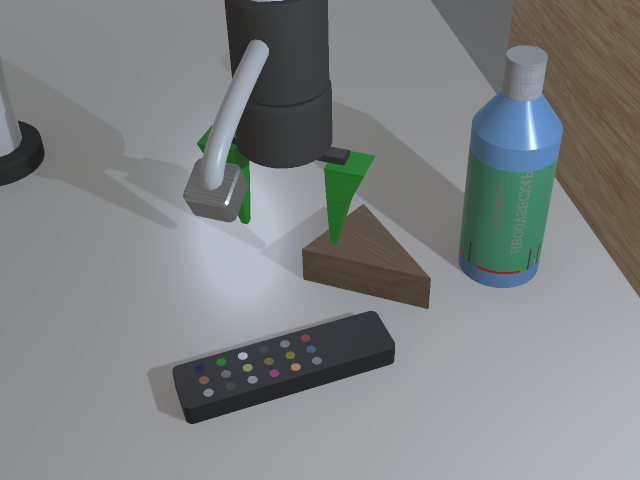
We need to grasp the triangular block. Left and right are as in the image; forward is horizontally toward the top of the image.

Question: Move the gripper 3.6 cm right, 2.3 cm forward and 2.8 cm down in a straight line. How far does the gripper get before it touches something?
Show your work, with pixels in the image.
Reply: Path of the gripper's tip: (289, 231) to (336, 239)
Height above the table: 5.4 cm to 2.6 cm
After 3.8 cm, a finger hits the triangular block at (371, 245).
Answer: About 3.8 cm
